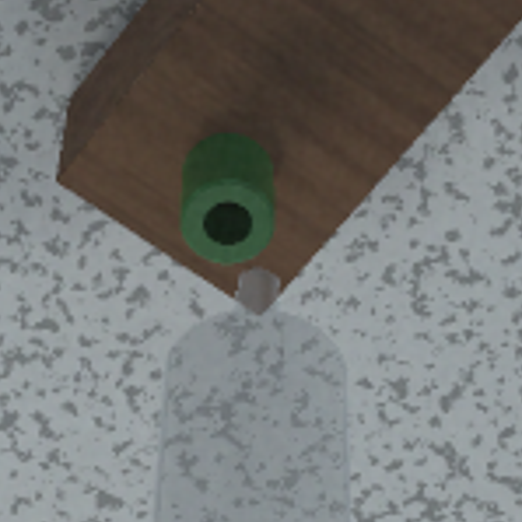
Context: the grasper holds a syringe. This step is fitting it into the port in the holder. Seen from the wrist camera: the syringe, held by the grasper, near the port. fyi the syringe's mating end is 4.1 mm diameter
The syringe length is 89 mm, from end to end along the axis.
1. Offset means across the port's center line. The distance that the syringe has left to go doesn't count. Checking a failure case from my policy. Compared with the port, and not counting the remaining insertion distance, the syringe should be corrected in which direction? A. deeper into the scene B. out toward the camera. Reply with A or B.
A
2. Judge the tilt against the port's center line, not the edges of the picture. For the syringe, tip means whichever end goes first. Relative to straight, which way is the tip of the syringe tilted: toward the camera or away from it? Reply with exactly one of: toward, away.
toward
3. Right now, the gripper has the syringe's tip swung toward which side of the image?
Right
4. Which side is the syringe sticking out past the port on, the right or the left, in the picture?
right
